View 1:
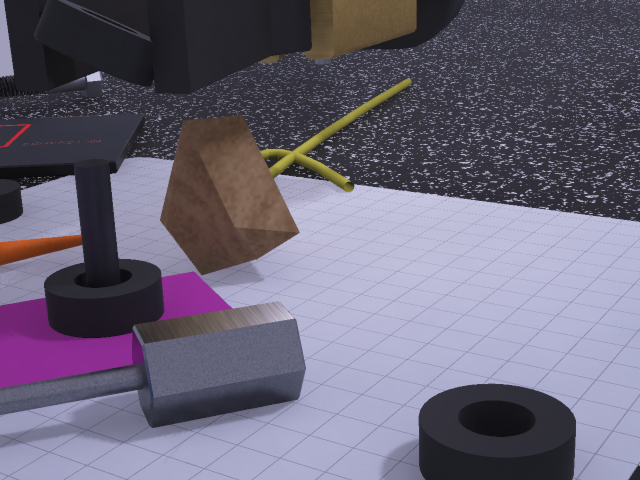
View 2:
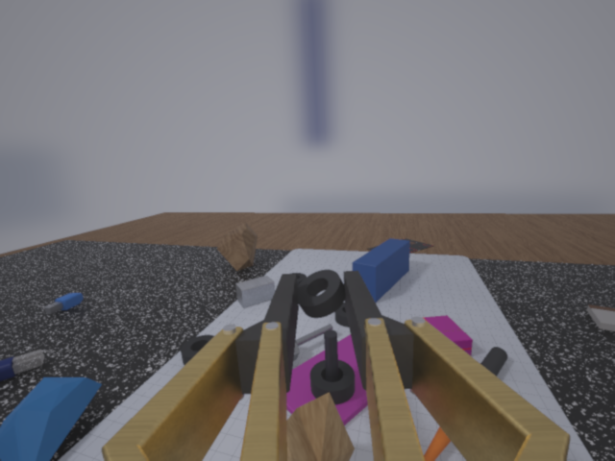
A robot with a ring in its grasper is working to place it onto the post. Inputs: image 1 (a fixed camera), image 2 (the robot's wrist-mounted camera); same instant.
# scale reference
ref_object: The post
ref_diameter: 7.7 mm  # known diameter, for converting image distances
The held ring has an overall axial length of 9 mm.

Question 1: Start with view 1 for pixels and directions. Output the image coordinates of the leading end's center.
(93, 62)
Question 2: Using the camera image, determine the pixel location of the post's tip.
(91, 163)
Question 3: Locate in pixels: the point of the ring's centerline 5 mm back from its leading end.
(101, 40)
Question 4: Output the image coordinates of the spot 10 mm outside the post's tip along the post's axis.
(86, 118)
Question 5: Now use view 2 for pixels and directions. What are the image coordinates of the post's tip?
(330, 333)
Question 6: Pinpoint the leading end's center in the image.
(324, 298)
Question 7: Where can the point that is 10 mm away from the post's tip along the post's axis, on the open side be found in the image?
(329, 318)
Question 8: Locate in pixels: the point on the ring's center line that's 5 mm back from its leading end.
(320, 292)
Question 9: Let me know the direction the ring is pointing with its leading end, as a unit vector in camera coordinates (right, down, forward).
[0.44, 0.78, 0.45]
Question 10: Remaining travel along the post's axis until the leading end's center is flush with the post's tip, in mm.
22.4 mm
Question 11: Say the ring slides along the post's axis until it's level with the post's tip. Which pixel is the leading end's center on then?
(326, 334)
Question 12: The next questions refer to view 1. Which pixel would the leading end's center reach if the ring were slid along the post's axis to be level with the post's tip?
(103, 162)
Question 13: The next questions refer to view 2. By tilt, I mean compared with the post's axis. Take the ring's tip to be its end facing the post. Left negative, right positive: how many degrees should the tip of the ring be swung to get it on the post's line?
-22.2°
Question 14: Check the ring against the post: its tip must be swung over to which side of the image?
Left
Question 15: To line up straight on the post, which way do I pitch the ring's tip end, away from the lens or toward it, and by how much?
Toward the lens, 16.6°
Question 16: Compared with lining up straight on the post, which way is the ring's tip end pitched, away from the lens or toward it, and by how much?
Away from the lens, 16.6°
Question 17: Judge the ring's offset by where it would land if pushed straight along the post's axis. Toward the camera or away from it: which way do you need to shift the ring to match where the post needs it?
Away
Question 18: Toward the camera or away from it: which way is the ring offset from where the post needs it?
Toward
